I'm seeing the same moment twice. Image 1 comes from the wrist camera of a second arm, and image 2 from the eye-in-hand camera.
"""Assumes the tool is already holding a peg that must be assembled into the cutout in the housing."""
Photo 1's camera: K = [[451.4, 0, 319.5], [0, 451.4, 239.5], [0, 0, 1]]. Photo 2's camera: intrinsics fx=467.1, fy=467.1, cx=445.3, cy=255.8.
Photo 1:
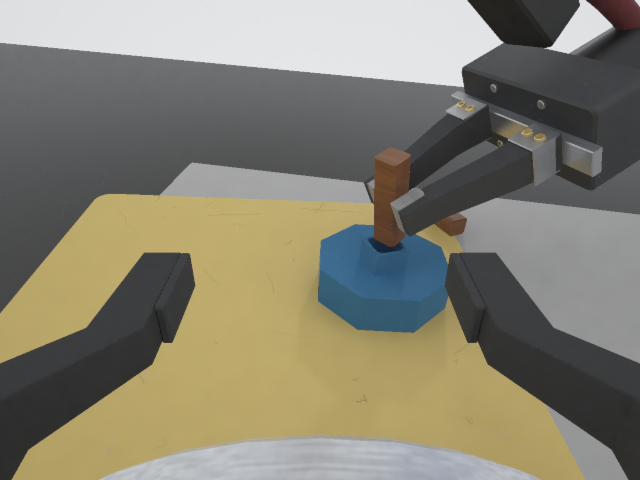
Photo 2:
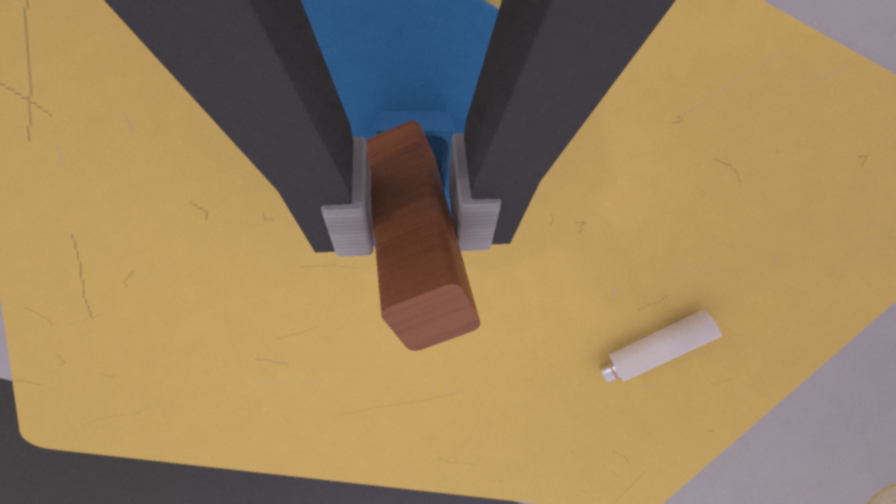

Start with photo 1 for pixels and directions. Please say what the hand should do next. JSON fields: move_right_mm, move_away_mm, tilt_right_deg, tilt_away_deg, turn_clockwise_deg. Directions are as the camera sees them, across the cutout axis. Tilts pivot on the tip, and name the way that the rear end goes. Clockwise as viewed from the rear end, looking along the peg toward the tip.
{"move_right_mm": -1.8, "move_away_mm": -5.4, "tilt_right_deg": 6, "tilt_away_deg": 9, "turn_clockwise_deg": 24}
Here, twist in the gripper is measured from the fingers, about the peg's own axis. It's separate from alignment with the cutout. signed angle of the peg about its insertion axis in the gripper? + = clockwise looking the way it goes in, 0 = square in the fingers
-21°
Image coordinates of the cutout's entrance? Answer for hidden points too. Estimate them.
[385, 243]
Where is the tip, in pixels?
[389, 236]
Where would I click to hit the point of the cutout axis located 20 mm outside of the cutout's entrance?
[390, 212]
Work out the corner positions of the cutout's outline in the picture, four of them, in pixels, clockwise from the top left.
[366, 238], [390, 234], [404, 248], [379, 253]
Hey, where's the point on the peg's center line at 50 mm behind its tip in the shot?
[392, 159]
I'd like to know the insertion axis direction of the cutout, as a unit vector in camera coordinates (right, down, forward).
[-0.06, 0.84, 0.54]
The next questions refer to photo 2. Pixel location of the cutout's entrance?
[415, 166]
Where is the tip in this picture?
[401, 152]
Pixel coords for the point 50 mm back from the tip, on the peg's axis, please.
[431, 311]
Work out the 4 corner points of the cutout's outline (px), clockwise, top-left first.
[382, 136], [447, 136], [445, 194], [385, 195]
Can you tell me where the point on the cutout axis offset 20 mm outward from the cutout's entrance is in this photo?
[419, 204]
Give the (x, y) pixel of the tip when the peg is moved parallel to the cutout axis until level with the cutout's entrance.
[401, 150]
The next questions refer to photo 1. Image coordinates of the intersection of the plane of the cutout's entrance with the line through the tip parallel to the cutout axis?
[389, 239]
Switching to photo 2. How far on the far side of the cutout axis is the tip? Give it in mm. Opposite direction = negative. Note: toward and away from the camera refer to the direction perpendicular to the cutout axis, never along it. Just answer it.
-4.7
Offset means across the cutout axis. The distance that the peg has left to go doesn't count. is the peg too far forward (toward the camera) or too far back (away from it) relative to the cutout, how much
too far forward, 4.7 mm
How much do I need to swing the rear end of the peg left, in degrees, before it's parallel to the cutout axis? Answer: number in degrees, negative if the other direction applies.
3
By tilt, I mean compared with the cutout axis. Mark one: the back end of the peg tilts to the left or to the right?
right
